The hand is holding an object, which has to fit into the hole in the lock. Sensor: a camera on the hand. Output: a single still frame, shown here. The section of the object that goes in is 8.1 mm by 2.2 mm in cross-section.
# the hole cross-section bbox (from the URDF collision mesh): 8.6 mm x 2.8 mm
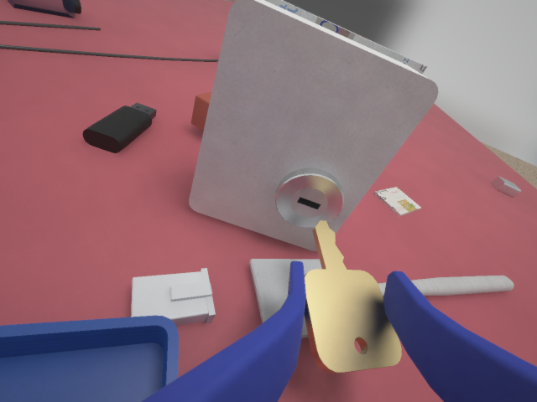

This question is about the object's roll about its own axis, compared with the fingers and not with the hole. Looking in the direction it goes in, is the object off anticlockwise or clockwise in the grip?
clockwise

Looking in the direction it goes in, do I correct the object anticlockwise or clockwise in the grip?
anticlockwise

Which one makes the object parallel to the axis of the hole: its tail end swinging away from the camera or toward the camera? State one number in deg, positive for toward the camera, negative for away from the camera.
18

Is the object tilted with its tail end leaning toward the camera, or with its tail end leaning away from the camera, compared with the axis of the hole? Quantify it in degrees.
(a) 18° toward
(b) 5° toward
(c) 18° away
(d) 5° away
c

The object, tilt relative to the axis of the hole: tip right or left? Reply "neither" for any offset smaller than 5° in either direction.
left

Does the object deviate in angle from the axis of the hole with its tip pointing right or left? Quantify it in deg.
11° left

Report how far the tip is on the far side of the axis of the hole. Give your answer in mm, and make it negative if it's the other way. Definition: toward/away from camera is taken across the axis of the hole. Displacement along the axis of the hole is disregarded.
2.0

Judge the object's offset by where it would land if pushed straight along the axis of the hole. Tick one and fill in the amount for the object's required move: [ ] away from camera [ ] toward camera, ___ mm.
Toward camera, 2.0 mm
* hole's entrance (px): (308, 203)
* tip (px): (321, 222)
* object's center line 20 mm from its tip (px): (337, 276)
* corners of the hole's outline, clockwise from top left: (299, 196), (321, 204), (317, 209), (296, 202)
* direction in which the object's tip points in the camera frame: [-0.12, -0.79, 0.60]
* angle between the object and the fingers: 43°
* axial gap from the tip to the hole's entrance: 8.8 mm
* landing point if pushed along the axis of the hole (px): (320, 206)
